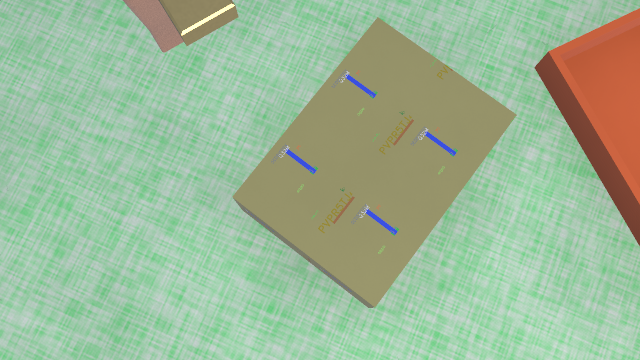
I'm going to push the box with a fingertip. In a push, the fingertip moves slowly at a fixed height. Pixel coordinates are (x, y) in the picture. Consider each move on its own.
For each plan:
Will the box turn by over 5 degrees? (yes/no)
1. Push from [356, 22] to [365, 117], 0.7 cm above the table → yes
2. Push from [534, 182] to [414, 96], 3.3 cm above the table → yes
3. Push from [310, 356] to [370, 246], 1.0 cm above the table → yes
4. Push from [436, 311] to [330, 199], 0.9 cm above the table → yes
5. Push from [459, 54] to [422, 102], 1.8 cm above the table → no
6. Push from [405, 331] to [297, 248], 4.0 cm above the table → yes
